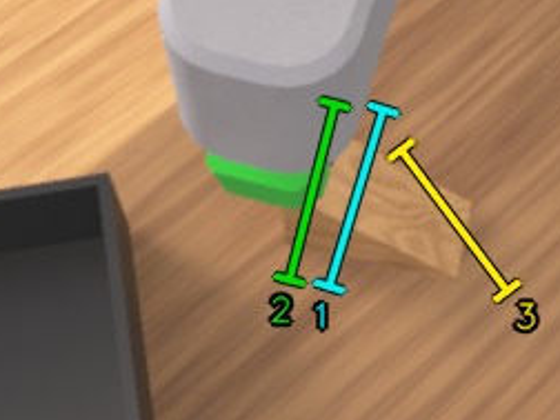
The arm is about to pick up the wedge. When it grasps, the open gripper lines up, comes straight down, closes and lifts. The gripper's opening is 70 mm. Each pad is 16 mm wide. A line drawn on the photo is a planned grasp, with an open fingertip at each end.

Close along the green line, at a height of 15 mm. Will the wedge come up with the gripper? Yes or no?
Yes
